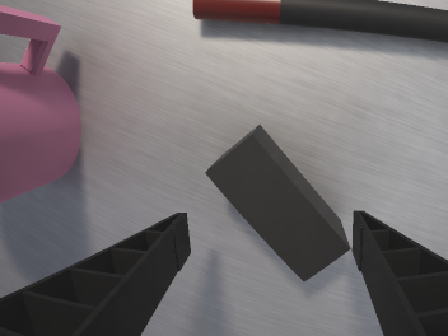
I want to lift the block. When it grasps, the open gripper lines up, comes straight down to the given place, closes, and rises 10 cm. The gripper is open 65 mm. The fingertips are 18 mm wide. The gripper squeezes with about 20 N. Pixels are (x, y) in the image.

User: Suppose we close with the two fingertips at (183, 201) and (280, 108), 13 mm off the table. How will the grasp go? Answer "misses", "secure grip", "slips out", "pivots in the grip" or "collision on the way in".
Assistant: secure grip
